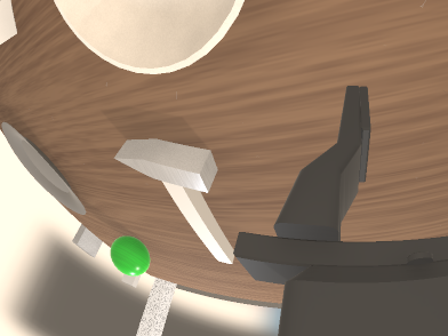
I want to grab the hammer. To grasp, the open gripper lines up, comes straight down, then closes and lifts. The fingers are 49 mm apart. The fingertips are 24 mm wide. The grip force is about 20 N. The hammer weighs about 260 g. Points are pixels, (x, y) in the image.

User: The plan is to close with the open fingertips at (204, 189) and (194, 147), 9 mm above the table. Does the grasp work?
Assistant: Yes.
